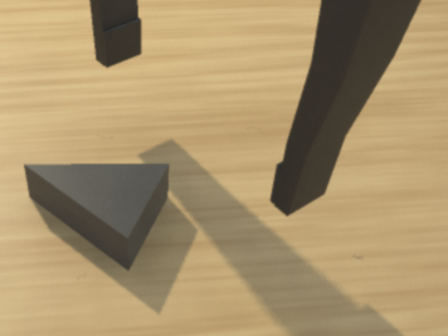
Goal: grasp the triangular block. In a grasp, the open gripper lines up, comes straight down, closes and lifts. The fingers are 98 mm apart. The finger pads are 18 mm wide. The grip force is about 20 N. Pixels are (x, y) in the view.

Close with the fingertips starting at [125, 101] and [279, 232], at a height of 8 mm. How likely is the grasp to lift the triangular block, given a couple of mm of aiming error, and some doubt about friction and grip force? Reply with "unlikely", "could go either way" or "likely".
unlikely
